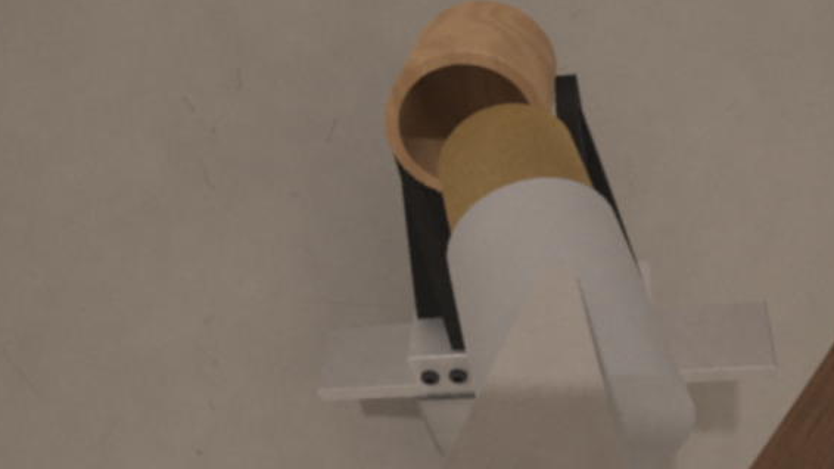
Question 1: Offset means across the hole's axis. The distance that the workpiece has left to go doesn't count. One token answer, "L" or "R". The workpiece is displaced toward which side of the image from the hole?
R
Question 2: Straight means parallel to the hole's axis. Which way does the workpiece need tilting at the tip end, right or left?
Right
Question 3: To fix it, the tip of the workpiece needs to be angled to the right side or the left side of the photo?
It needs to be angled to the right side.
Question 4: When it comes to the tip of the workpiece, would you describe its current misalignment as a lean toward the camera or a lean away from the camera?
Toward
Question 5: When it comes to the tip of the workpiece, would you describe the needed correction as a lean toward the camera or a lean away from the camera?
Away
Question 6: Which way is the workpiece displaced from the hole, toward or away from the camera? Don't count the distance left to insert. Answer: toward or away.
away
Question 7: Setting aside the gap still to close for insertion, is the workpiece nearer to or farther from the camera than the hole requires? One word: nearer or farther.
farther
